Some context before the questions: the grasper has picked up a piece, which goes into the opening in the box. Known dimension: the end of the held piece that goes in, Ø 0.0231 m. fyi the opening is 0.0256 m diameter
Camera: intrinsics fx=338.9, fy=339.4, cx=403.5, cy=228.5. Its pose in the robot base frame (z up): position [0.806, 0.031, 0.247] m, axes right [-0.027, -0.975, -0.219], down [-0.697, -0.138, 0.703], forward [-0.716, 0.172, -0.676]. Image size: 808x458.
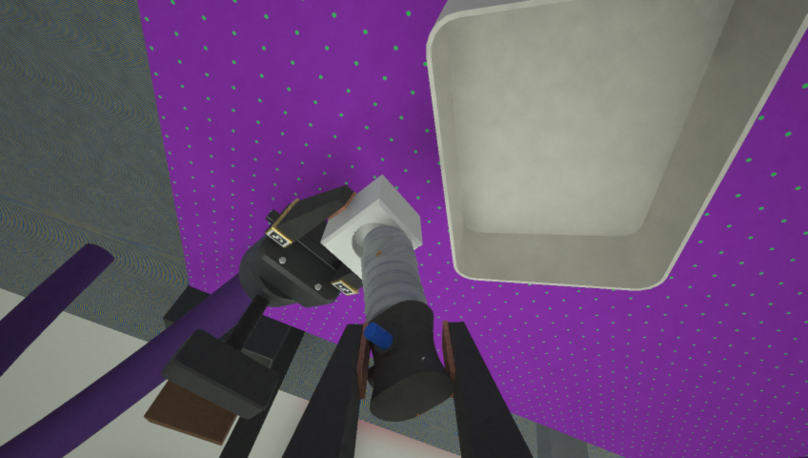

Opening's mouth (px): (375, 243)
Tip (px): (384, 242)
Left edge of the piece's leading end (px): (364, 242)
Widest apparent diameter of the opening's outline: 47 px
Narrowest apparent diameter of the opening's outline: 39 px
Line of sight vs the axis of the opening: 35 degrees
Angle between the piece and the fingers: 10 degrees
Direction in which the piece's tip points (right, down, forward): [-0.15, -0.54, 0.83]
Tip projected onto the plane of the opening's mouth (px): (384, 239)
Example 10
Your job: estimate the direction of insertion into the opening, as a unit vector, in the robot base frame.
[-0.24, 0.22, -0.94]
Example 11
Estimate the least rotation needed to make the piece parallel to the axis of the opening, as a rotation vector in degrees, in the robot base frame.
[-8, 1, 2]
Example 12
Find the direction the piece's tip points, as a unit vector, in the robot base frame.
[-0.21, 0.36, -0.91]
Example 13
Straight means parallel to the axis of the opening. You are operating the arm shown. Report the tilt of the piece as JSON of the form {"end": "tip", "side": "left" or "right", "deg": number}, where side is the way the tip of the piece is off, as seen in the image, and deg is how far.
{"end": "tip", "side": "left", "deg": 8}
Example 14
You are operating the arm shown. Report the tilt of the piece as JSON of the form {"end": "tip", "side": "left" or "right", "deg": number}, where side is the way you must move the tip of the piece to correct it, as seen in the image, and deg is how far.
{"end": "tip", "side": "right", "deg": 8}
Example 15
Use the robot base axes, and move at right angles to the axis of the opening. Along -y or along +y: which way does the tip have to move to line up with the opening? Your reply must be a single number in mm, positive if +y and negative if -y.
5.0
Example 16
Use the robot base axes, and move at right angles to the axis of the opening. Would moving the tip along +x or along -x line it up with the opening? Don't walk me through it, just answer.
-x
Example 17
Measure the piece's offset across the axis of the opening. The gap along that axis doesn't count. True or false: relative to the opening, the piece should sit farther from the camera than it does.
True
